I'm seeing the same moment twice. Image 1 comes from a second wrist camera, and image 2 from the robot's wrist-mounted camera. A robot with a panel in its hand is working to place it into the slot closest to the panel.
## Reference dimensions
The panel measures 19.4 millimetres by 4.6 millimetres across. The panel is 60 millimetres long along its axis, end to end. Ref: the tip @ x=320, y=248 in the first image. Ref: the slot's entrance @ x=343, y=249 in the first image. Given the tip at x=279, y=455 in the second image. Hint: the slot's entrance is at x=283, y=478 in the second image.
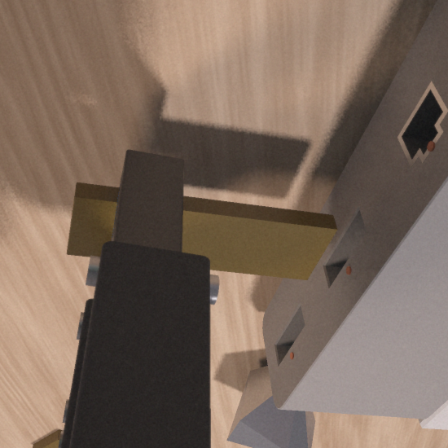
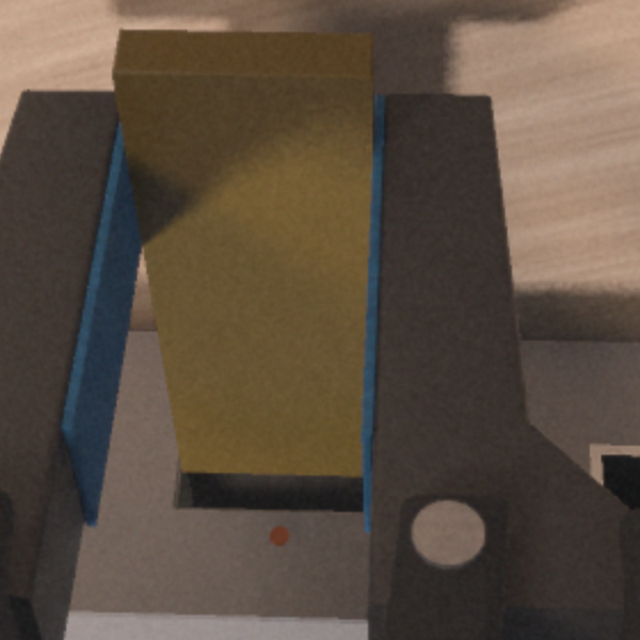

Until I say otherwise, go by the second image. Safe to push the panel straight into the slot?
Yes. It's lined up and straight, so push it straight in.
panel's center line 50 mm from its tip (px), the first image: x=115, y=224
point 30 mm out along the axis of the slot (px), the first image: x=225, y=235
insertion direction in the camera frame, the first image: [0.98, 0.12, 0.18]
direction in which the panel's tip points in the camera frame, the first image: [0.98, 0.12, 0.18]
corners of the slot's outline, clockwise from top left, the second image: x=183, y=447, x=388, y=452, x=386, y=510, x=176, y=505
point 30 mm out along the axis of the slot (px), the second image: x=269, y=315
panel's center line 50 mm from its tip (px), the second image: x=251, y=137
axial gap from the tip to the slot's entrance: 0.0061 m
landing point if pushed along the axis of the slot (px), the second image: x=282, y=484
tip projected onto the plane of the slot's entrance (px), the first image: x=343, y=251
